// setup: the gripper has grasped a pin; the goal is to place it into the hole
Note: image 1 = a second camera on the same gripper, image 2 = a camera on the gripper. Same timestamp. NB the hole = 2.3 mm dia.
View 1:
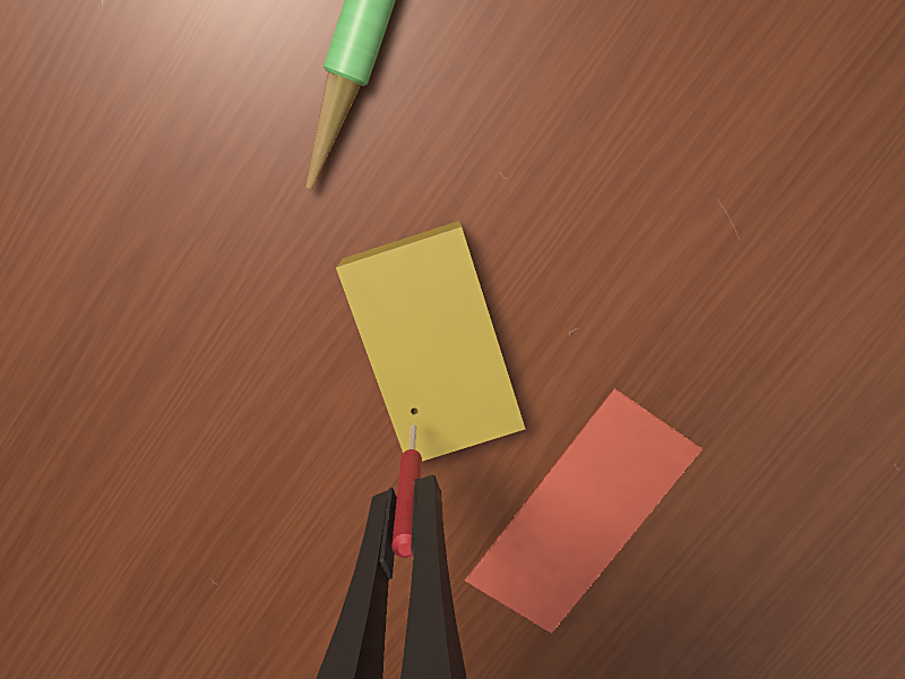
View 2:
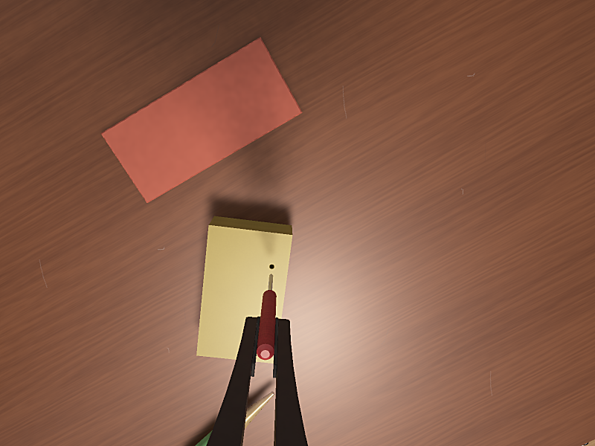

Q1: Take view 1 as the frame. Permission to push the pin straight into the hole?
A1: Yes. It's lined up and straight, so slide it straight in.
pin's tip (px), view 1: [413, 424]
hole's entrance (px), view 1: [414, 411]
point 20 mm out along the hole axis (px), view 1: [413, 433]
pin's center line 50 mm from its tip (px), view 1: [409, 492]
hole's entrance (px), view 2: [271, 266]
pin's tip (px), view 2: [271, 273]
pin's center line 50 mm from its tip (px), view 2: [268, 317]
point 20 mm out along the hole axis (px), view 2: [270, 280]
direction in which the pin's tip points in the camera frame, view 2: [-0.03, -0.24, 0.97]
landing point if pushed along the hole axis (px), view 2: [271, 266]
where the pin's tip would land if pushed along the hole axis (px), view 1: [414, 412]

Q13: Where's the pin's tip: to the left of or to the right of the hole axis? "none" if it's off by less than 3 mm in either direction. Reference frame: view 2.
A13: none
